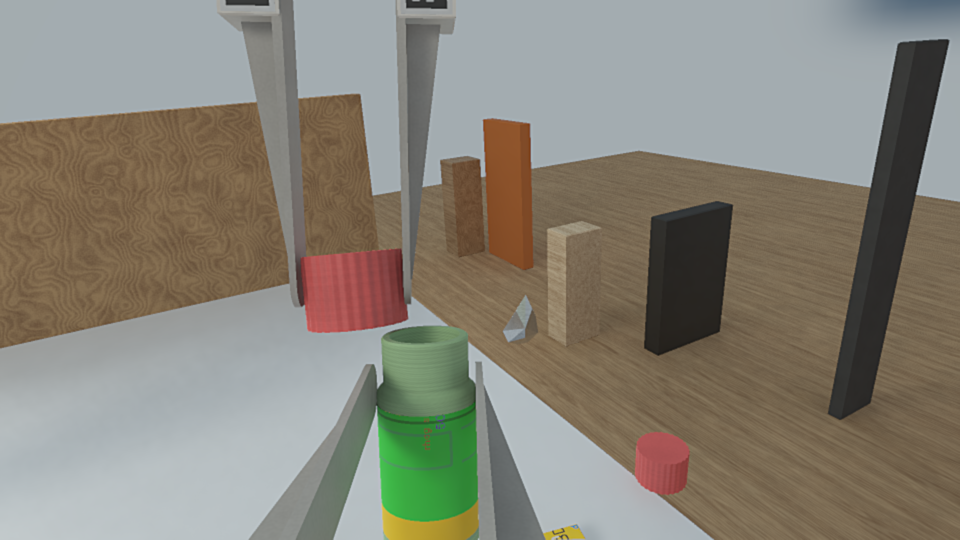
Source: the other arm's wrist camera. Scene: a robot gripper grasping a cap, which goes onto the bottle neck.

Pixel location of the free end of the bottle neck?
(424, 334)
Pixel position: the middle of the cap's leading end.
(358, 323)
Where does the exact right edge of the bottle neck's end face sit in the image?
(465, 332)
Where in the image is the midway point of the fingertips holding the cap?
(354, 304)
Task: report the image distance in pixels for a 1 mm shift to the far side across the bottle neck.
0.8
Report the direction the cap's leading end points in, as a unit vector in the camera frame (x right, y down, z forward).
[0.09, 0.99, 0.05]
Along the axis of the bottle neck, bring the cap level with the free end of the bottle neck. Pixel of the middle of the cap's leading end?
(359, 328)
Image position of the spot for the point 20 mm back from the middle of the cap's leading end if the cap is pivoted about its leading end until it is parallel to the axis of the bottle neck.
(355, 263)
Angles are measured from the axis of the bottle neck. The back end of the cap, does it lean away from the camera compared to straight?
Yes
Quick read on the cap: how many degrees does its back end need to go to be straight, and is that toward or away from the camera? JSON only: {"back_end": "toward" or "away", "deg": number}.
{"back_end": "toward", "deg": 5}
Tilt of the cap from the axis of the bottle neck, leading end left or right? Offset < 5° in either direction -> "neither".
neither
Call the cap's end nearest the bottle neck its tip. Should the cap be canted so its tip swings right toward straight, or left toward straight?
Left
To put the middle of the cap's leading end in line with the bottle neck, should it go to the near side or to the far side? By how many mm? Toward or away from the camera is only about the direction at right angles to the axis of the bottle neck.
Near side, 14 mm
